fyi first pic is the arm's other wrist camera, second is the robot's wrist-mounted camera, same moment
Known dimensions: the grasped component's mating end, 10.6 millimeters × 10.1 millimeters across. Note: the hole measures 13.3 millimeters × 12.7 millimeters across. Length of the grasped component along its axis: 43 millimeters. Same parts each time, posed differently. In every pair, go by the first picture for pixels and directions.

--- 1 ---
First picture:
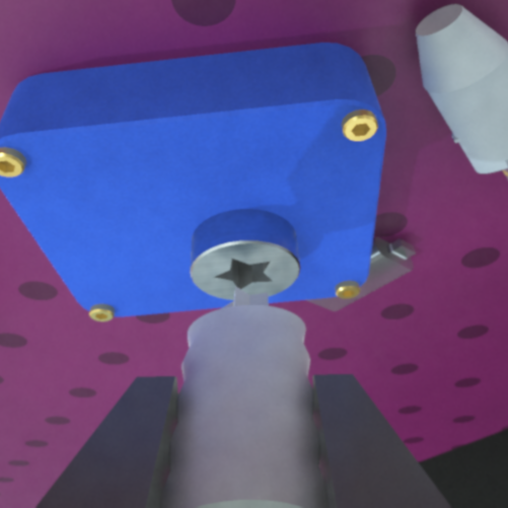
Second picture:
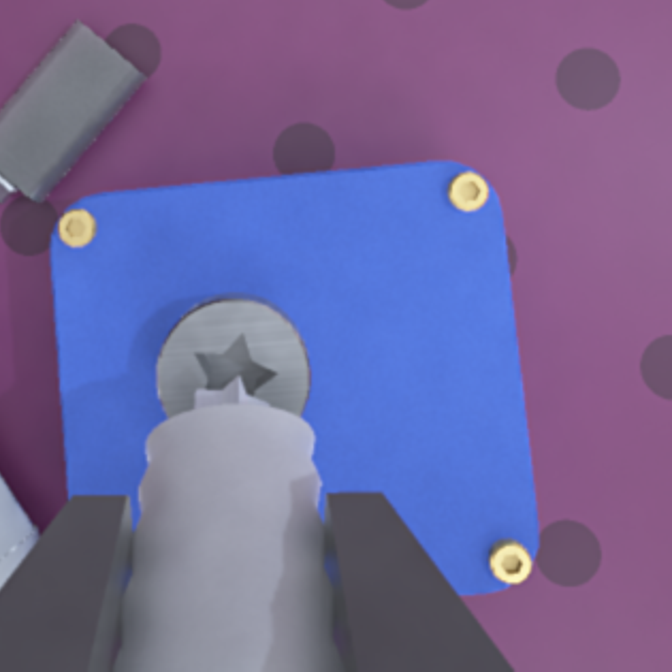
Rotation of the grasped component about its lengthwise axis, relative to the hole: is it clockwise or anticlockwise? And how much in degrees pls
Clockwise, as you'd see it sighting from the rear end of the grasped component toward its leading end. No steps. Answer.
clockwise, 1 deg
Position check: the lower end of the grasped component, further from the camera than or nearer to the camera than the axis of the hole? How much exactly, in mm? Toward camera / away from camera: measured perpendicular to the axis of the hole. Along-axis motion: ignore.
nearer, 2 mm
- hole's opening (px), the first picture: (245, 274)

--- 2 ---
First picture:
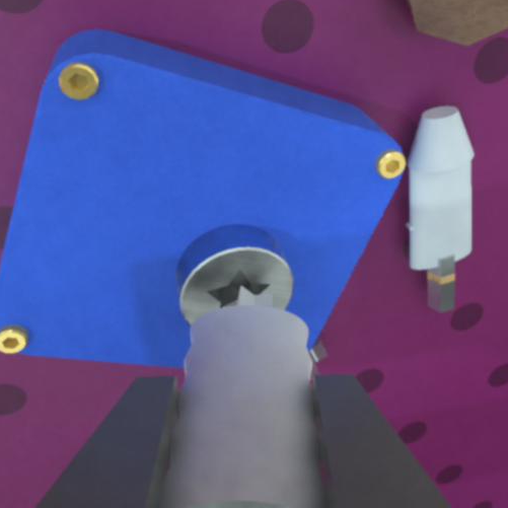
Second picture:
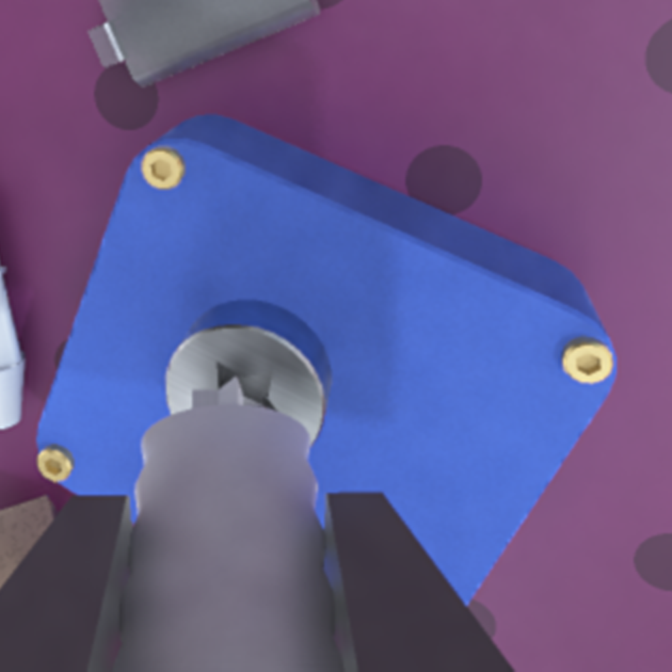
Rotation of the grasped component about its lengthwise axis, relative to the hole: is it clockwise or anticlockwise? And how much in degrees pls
anticlockwise, 22 deg
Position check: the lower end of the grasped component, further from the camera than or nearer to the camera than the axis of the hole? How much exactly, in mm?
further, 1 mm
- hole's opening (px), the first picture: (238, 296)
